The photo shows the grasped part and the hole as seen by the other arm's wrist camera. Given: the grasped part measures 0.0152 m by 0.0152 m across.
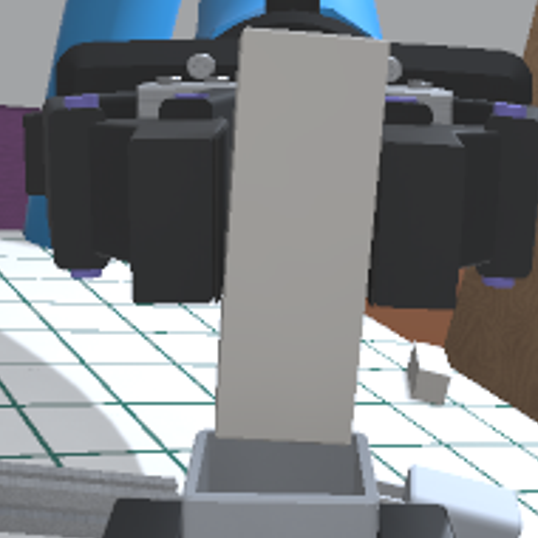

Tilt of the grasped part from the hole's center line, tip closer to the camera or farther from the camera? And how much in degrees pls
Closer, 3.5°
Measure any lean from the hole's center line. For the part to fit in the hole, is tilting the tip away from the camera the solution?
Yes
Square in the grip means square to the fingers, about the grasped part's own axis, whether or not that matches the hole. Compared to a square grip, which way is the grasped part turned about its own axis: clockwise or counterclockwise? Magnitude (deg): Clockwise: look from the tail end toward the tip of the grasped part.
Counterclockwise, 4.0°
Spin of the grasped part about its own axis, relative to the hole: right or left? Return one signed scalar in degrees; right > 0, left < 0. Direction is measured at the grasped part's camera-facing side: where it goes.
3.9
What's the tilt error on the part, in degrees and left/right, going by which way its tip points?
3.5° left
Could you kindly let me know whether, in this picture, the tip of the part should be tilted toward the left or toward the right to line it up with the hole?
The tip should be tilted toward the right.
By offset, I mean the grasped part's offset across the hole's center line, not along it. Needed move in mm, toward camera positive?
5.7 mm
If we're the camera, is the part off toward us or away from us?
away from us
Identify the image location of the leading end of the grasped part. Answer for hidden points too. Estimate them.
[279, 423]
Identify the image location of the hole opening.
[281, 461]
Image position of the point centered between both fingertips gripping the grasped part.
[296, 223]
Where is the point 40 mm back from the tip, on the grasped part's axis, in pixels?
[306, 82]
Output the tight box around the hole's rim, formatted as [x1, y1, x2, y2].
[195, 432, 365, 495]
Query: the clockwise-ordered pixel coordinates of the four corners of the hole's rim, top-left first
[207, 432], [356, 434], [365, 495], [195, 492]
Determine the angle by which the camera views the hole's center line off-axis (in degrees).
67.7°
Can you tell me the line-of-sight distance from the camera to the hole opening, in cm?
11.9 cm
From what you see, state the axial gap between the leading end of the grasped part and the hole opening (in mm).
2.6 mm
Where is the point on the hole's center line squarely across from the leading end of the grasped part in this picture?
[281, 440]
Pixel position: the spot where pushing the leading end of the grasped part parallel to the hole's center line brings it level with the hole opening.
[278, 443]
